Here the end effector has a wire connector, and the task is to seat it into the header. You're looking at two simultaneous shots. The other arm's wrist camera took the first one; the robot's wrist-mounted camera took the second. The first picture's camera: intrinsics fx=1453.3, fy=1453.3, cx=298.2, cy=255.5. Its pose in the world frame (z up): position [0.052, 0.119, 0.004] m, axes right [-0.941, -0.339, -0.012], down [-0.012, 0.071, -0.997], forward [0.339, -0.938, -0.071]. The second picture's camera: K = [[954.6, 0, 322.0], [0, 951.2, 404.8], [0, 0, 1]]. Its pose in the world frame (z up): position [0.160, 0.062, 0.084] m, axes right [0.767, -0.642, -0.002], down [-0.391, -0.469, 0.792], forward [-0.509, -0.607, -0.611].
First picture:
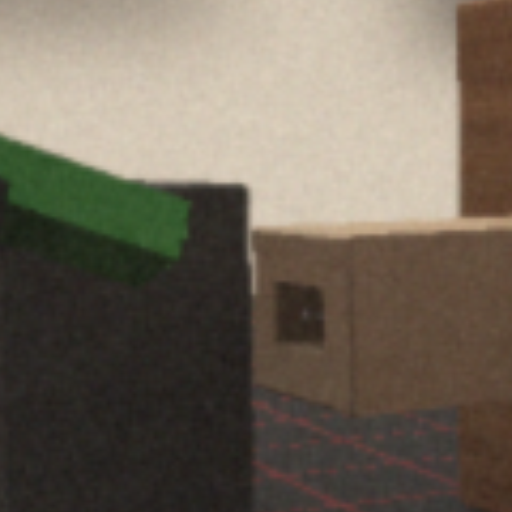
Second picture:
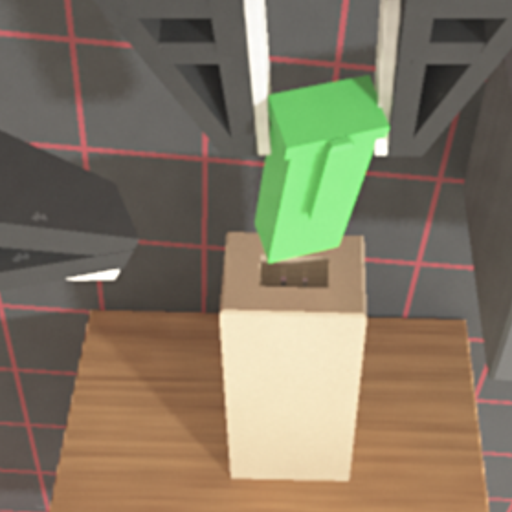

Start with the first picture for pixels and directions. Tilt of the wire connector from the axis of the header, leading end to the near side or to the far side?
Near side

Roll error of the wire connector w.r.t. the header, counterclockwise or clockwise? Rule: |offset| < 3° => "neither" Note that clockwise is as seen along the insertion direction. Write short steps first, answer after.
Across its leading end, its midline runs from [161, 275] to [173, 219]
Matched to the header, that would run from [157, 276] to [177, 217]
So it's rolled about 21° counterclockwise
So: Counterclockwise

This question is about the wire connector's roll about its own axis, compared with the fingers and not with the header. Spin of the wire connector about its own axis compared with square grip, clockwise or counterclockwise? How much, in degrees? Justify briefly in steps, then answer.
Across its leading end, its midline runs from [161, 275] to [173, 219]
Square in the fingers, that would run from [158, 276] to [176, 217]
So it's rolled about 19° counterclockwise
So: Counterclockwise, 19°

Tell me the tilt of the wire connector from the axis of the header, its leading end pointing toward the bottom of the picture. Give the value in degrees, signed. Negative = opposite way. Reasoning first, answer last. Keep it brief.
Leading end at [167, 247]
10 mm back along its center line: [61, 210]
If it were straight, that would be at [58, 251]
The difference has a component of 41.3 px toward the top of the picture
At about 11.69 px/mm, that's 41.3 / 11.69 = 3.5 mm
Its back end leans asin(3.5 / 10) = 20° that way, so its leading end points toward the bottom of the picture
So: 20

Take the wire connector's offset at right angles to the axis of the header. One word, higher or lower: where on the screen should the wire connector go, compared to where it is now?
lower
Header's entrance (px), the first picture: [298, 316]
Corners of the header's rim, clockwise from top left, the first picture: [274, 280], [323, 287], [323, 355], [275, 343]
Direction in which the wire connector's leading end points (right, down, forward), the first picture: [0.88, 0.31, 0.36]
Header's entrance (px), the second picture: [294, 271]
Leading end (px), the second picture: [296, 235]
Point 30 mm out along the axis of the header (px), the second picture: [298, 80]
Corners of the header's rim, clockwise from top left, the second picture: [260, 255], [329, 257], [329, 288], [258, 286]
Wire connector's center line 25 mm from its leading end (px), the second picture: [327, 118]
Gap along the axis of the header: 12.9 mm
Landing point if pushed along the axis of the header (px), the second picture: [294, 308]
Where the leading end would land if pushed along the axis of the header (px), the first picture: [296, 241]
